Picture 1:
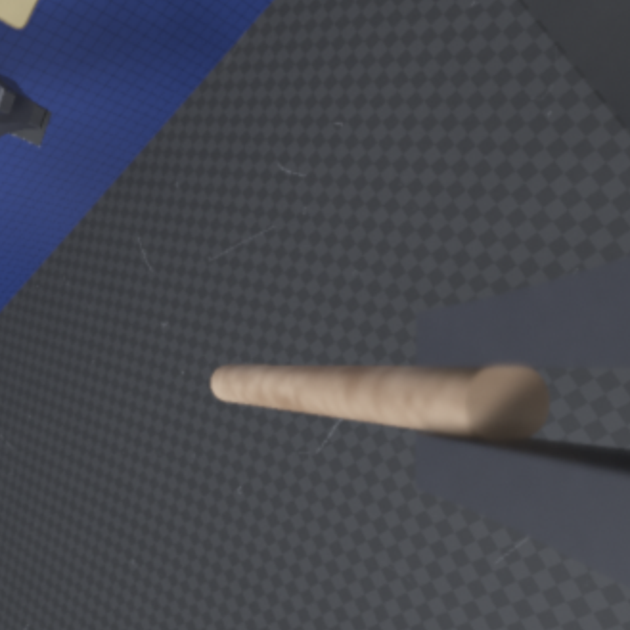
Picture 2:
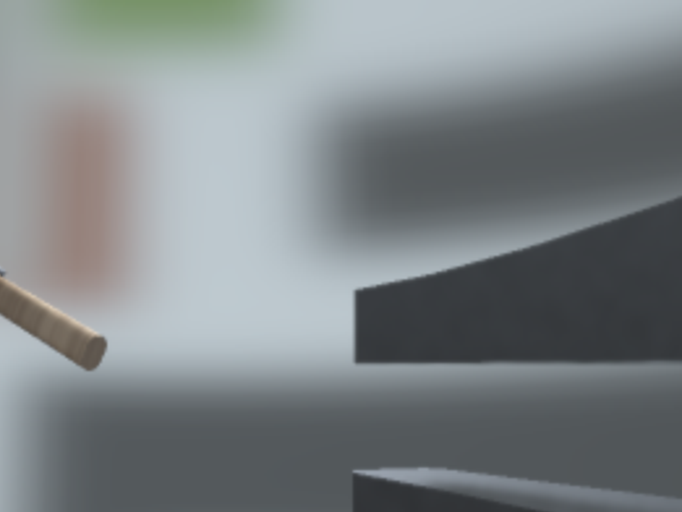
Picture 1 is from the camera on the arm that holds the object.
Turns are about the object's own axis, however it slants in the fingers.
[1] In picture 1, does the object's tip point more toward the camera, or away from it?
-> Away
